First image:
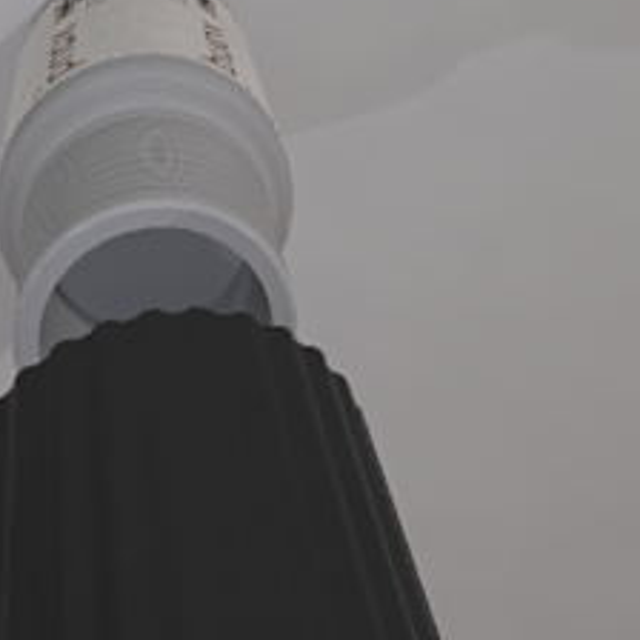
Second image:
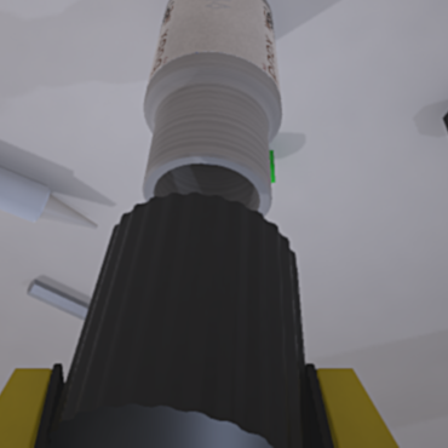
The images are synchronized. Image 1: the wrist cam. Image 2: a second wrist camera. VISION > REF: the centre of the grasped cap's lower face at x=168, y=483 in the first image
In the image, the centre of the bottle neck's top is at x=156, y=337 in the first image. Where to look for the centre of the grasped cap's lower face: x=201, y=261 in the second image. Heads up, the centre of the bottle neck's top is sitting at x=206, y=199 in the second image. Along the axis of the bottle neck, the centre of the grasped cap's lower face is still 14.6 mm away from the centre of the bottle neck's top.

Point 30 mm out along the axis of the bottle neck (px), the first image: x=181, y=620
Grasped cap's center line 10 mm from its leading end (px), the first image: x=182, y=601
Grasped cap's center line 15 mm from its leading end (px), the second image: x=190, y=354
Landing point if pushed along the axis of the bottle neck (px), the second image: x=206, y=190
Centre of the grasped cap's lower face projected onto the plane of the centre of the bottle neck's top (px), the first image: x=158, y=365

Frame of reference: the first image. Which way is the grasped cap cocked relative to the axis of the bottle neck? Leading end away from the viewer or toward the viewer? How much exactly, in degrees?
7 deg toward

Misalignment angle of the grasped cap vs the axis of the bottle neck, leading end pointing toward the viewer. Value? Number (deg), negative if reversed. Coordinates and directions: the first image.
7

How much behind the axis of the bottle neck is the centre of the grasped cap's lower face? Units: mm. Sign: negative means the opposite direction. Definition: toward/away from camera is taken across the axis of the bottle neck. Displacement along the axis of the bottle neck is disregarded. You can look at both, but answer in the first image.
3

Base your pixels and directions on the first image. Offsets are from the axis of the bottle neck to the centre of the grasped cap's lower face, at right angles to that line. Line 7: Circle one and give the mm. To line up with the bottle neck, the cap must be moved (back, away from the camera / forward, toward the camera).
Forward, toward the camera, 3 mm

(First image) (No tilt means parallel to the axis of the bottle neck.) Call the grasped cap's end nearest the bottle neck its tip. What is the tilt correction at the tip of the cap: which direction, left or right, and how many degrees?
Right, 2°

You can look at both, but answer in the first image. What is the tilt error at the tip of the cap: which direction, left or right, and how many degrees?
Left, 2°
